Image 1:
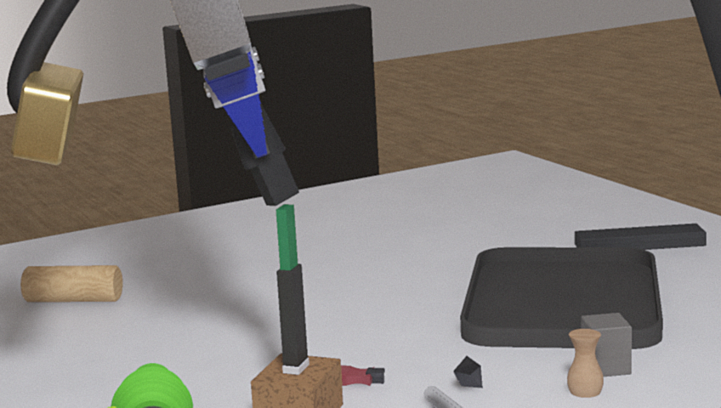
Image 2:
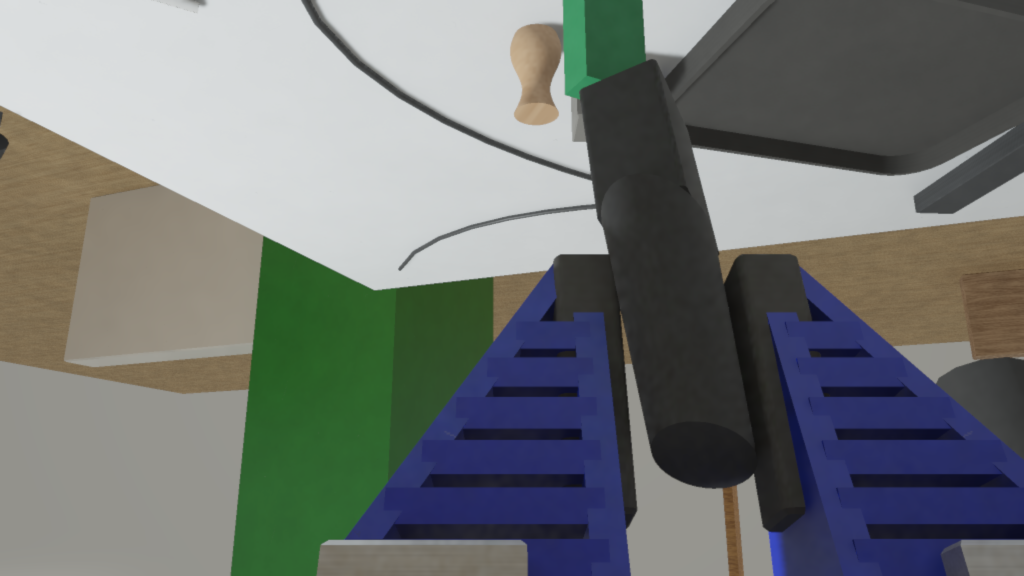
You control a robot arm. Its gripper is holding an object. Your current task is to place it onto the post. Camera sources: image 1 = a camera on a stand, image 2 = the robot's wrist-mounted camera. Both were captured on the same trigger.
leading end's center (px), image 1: [283, 199]

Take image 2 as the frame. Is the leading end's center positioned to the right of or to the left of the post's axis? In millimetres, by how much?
right, 4 mm

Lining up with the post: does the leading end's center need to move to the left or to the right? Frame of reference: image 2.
left

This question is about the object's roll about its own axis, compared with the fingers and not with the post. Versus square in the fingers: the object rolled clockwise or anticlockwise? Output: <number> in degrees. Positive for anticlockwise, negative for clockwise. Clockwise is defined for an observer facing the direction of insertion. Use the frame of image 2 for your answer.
27
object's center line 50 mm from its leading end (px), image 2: [701, 439]
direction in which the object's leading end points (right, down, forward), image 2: [-0.04, -0.82, 0.58]
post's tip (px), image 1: [284, 206]

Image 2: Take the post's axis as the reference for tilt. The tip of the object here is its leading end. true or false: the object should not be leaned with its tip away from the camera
true

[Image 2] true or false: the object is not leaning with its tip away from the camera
false

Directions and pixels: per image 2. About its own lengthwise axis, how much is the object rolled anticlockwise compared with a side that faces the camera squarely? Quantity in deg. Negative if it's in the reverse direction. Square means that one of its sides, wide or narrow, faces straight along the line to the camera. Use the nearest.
11

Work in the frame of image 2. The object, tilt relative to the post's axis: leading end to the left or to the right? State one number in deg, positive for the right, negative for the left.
-5

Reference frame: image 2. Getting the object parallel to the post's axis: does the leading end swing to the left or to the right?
right

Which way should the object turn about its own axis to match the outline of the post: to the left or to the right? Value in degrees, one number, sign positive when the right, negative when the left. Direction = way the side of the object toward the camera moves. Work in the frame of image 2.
-36
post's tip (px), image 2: [606, 94]
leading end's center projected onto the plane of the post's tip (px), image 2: [634, 92]
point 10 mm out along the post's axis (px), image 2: [608, 157]
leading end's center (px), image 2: [635, 111]
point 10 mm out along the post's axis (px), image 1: [283, 188]
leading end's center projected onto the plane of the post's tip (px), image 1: [283, 205]
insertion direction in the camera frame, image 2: [0.00, -0.96, 0.28]
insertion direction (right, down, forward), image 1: [0.05, 0.96, 0.27]

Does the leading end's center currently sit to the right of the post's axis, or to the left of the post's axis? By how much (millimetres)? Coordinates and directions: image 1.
left, 1 mm

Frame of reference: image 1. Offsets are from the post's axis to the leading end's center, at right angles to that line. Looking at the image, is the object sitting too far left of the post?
Yes

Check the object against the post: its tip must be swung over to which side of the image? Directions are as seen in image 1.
Left
